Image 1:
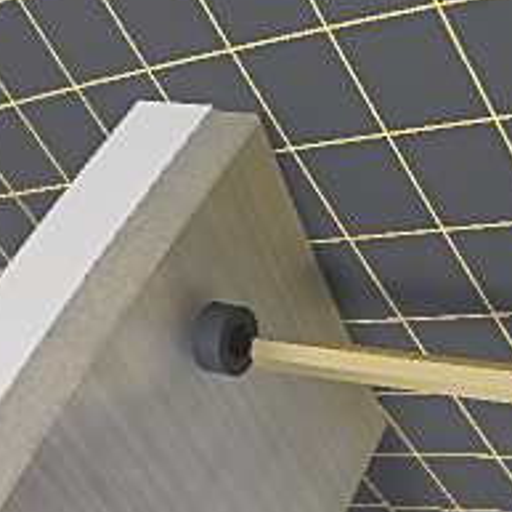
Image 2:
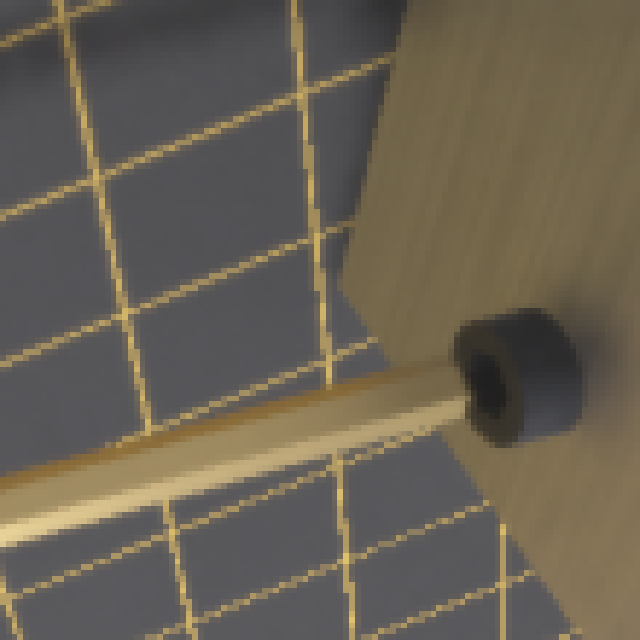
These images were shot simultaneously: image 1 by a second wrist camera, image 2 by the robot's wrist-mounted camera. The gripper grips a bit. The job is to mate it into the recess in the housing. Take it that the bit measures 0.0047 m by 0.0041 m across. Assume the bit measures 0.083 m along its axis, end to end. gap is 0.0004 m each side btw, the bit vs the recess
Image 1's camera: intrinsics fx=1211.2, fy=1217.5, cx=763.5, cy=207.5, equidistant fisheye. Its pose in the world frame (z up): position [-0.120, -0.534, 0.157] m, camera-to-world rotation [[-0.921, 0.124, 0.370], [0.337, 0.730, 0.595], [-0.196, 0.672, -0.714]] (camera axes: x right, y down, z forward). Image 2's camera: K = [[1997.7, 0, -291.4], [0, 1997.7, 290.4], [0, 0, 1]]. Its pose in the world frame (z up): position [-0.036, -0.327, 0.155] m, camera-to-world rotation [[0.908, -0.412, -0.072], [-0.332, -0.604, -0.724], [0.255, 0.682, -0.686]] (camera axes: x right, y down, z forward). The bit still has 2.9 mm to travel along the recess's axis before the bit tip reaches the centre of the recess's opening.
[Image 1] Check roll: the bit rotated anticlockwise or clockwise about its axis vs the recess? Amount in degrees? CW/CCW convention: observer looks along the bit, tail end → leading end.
0°

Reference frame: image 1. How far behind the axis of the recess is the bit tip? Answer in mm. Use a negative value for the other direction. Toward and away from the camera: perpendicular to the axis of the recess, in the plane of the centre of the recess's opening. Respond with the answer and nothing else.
1

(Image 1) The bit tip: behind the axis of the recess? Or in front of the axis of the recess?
Behind

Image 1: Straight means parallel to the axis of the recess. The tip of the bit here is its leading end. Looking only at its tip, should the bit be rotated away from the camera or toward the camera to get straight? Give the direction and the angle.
Toward the camera, 2°

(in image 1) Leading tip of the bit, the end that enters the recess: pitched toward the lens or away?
Away
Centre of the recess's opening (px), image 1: [239, 341]
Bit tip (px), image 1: [258, 350]
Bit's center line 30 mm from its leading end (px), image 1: [455, 376]
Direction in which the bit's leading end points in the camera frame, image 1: [-0.98, -0.06, 0.21]
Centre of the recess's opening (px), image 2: [487, 384]
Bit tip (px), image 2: [454, 385]
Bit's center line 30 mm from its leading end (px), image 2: [62, 494]
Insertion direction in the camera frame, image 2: [0.97, -0.22, 0.14]
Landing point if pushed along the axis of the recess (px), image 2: [491, 376]
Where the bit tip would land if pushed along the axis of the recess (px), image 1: [241, 347]

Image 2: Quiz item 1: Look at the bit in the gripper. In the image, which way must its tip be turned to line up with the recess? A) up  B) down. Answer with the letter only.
B

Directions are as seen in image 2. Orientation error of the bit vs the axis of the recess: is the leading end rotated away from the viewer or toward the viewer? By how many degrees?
Toward, 2°
